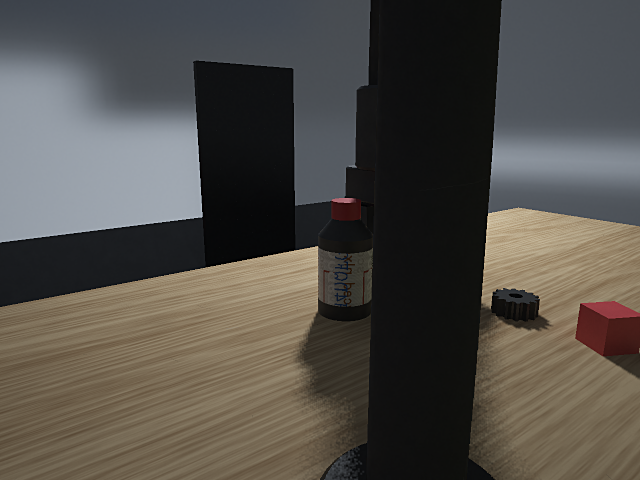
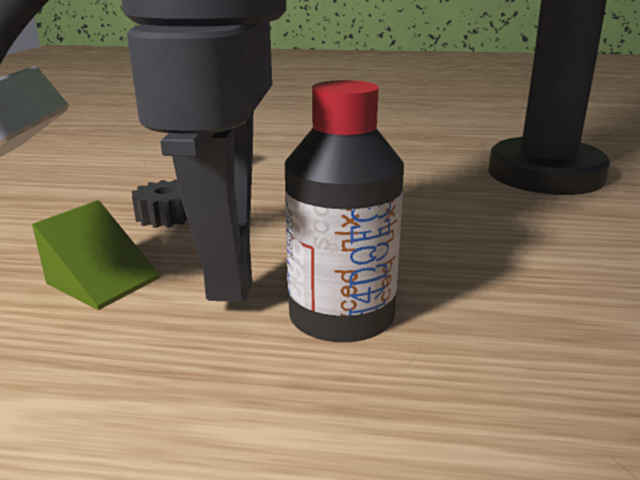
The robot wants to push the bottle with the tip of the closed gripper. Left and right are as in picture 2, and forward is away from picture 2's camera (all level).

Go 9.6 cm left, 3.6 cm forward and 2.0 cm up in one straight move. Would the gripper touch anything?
Yes.
